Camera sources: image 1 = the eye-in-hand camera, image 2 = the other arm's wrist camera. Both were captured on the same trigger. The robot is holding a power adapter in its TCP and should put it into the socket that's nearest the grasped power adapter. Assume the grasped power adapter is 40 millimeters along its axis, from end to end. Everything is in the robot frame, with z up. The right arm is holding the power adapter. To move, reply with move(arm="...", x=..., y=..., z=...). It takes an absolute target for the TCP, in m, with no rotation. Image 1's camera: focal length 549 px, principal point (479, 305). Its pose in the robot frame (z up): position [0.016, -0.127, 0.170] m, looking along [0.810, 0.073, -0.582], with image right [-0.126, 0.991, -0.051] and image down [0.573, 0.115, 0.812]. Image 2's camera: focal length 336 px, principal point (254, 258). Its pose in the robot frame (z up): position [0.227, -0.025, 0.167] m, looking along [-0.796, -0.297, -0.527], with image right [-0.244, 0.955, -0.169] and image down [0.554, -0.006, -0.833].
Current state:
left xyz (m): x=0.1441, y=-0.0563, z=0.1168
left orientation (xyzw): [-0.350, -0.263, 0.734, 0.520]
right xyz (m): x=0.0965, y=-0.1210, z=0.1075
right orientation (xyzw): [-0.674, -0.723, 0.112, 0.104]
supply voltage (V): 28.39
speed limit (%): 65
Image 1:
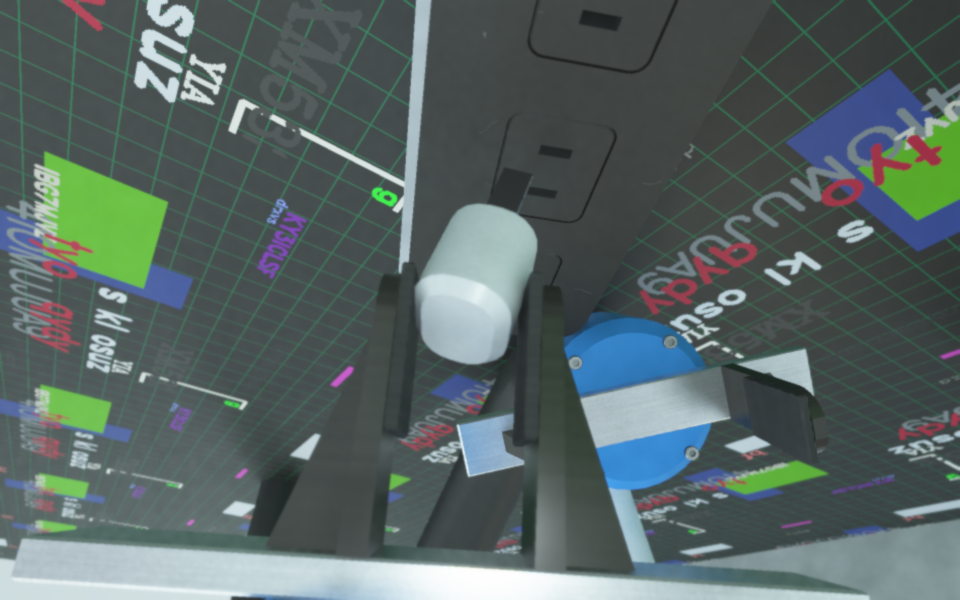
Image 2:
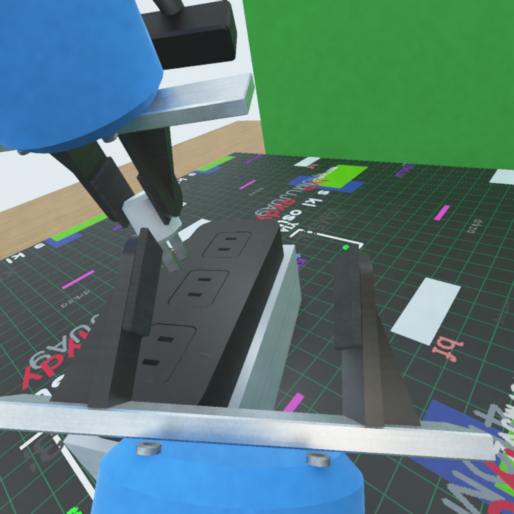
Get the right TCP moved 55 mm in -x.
move(arm="right", x=0.0415, y=-0.1210, z=0.1075)
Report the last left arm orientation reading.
[-0.350, -0.263, 0.734, 0.520]
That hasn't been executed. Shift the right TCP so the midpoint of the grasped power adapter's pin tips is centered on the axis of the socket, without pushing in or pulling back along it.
move(arm="right", x=0.0991, y=-0.1126, z=0.1075)
